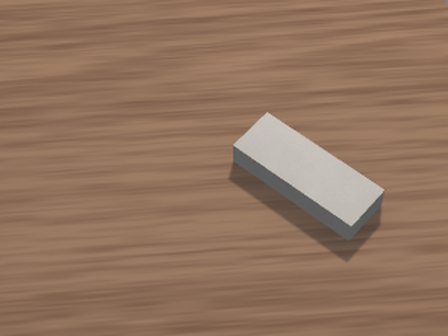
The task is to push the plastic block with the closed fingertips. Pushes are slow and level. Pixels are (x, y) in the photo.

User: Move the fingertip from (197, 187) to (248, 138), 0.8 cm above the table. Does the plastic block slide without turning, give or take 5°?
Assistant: No
